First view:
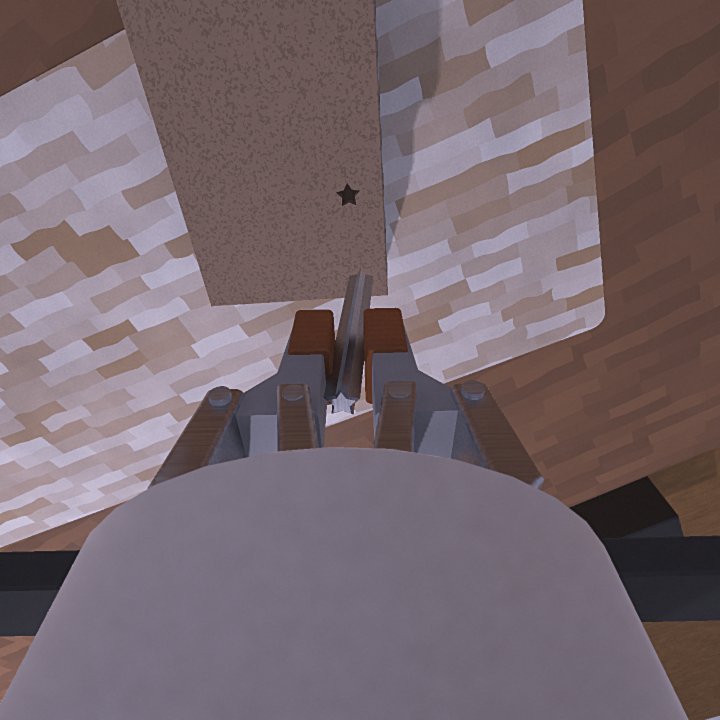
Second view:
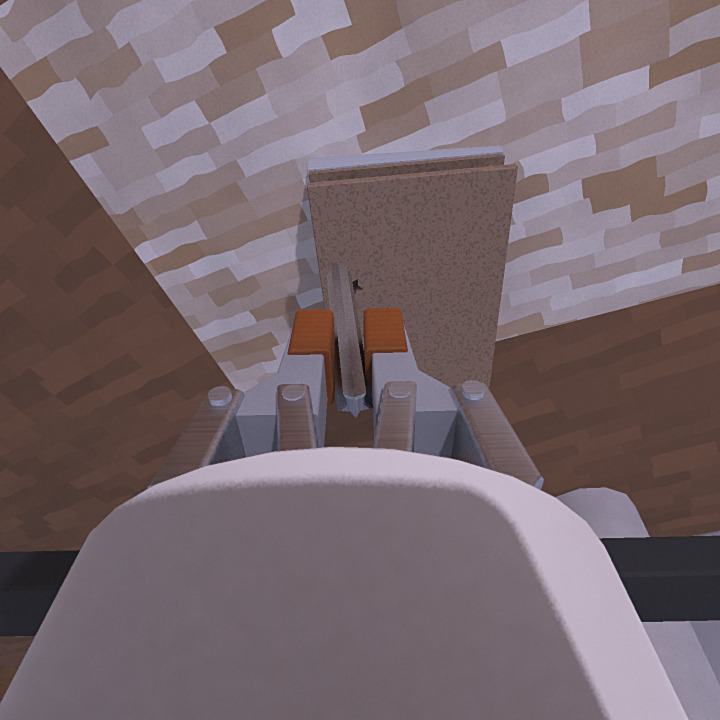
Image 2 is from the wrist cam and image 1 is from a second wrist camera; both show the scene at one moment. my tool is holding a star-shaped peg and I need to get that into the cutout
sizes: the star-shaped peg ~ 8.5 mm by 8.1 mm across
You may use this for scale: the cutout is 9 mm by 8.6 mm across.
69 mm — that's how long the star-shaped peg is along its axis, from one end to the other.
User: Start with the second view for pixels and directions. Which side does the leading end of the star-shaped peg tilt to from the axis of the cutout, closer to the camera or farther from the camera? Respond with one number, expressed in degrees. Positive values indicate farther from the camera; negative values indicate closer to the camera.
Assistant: -1
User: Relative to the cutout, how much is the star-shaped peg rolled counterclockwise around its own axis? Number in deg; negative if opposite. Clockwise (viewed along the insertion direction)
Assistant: -3
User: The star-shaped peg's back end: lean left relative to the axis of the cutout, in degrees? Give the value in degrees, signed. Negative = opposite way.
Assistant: -3
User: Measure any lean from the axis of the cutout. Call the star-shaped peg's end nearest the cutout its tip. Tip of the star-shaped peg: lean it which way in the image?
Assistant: Right
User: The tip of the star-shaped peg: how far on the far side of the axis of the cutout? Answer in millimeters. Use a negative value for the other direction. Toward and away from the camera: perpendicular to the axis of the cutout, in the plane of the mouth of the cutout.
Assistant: -21.3
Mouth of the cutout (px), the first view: (348, 195)
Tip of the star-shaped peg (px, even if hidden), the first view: (361, 278)
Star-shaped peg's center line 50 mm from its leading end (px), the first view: (348, 358)
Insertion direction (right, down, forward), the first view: [0.01, -0.59, 0.81]
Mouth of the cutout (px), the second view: (352, 287)
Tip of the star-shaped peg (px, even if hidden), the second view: (338, 269)
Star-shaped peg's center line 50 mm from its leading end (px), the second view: (349, 357)
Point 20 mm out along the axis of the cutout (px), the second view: (353, 311)
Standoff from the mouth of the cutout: 26.9 mm
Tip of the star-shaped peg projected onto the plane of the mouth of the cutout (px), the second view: (338, 240)
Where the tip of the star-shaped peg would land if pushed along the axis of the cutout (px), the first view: (362, 249)
